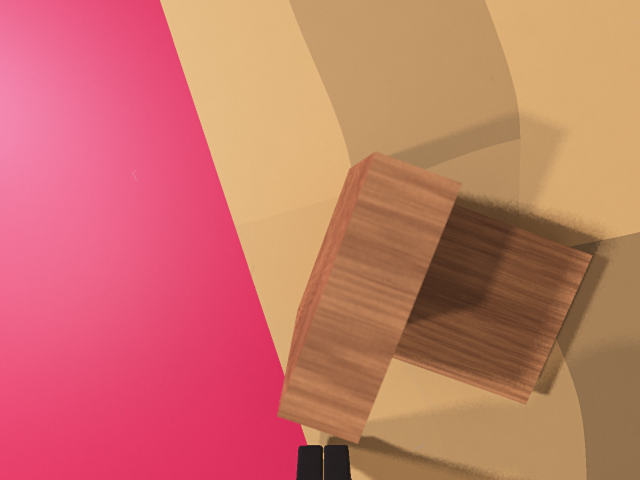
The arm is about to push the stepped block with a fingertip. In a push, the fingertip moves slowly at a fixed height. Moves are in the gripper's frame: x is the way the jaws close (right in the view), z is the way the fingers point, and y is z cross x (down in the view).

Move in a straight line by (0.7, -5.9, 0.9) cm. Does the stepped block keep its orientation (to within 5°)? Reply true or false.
false

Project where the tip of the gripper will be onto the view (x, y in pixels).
(340, 292)

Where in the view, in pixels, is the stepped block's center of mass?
(405, 280)
